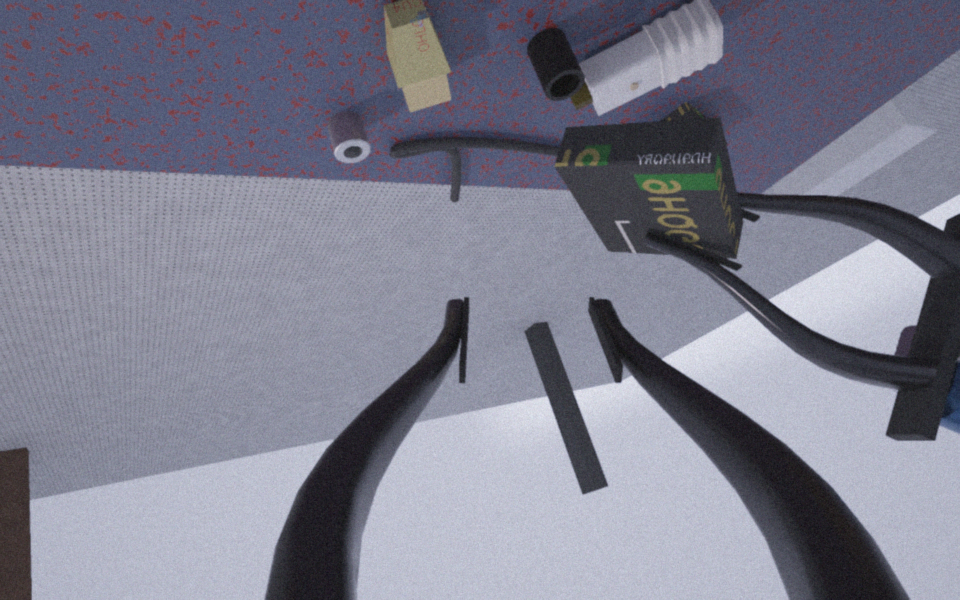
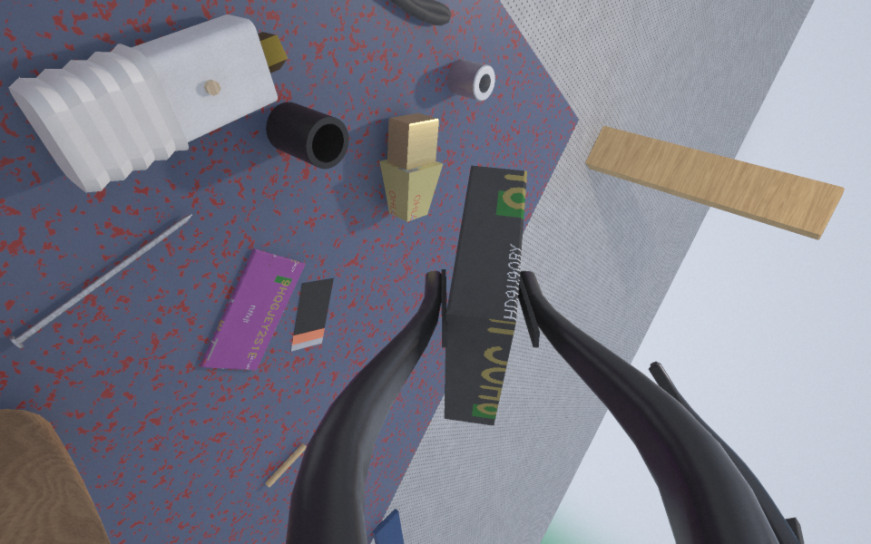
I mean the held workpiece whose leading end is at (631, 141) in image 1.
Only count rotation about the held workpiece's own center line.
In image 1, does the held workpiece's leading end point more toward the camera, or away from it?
Toward
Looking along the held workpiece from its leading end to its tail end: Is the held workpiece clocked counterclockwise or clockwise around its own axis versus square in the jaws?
Counterclockwise
